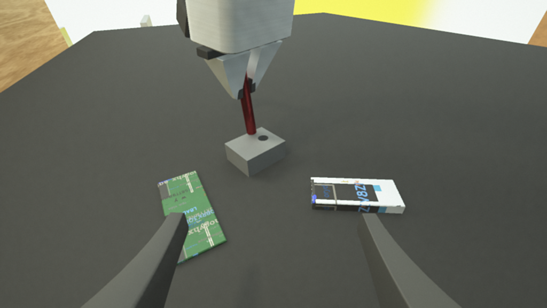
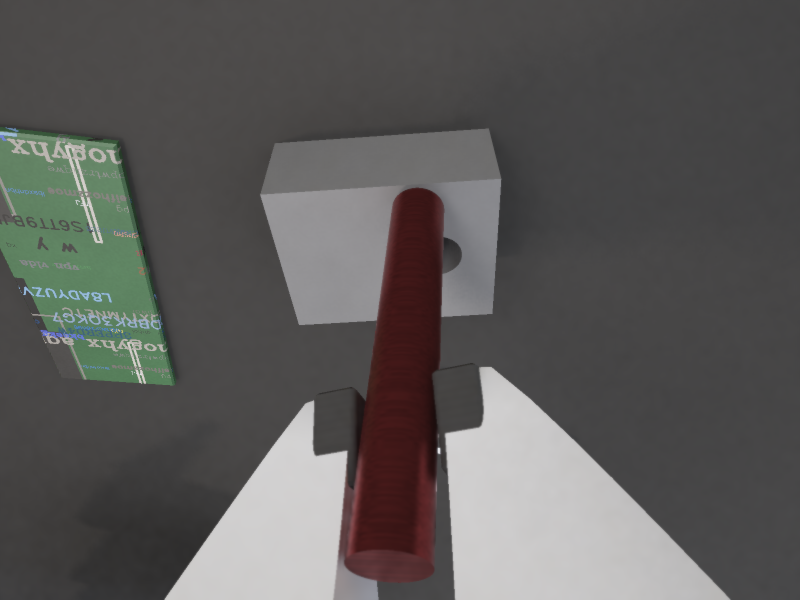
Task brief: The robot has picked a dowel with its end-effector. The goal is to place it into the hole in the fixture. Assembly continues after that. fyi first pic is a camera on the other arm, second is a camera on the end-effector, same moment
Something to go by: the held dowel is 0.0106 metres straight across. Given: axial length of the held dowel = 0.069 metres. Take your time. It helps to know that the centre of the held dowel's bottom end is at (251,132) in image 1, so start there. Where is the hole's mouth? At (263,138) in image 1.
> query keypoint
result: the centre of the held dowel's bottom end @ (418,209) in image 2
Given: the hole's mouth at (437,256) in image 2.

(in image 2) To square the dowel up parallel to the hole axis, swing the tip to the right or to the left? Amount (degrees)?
Left, 5 degrees
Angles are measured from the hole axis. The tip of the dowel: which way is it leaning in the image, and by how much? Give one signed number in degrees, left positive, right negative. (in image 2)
-5°
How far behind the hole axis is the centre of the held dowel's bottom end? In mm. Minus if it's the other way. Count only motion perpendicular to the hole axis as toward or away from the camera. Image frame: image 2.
-14.7
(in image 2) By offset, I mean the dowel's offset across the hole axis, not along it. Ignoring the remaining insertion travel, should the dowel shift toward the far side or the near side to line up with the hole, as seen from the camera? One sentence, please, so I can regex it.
It should shift toward the far side.
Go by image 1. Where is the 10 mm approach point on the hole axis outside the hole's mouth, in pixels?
(262,129)
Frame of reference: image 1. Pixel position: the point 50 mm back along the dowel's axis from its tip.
(243,87)
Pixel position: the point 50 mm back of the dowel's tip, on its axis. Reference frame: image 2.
(400,426)
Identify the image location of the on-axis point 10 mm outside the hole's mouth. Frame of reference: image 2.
(439,287)
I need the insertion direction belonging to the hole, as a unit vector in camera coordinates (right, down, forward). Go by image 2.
[-0.02, -0.71, 0.70]
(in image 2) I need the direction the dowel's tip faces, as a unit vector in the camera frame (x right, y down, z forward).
[0.07, -0.72, 0.70]
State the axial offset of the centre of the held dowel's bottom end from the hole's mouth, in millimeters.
2.2 mm
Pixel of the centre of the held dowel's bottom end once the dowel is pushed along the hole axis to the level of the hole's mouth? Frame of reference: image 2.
(417,203)
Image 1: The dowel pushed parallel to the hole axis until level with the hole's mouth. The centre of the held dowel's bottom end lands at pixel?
(251,133)
